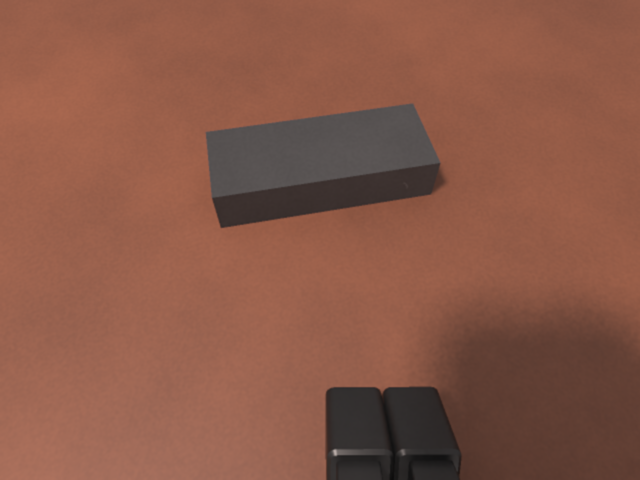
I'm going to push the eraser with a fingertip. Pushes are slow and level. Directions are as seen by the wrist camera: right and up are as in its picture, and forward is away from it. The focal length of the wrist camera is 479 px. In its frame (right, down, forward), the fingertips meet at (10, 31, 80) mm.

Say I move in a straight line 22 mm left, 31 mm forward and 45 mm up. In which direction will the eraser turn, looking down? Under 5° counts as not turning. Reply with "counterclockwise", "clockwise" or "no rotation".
clockwise

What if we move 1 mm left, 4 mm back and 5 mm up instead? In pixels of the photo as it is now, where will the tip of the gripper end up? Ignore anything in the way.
(378, 400)

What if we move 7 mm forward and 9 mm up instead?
(375, 359)

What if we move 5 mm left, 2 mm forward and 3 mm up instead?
(349, 401)
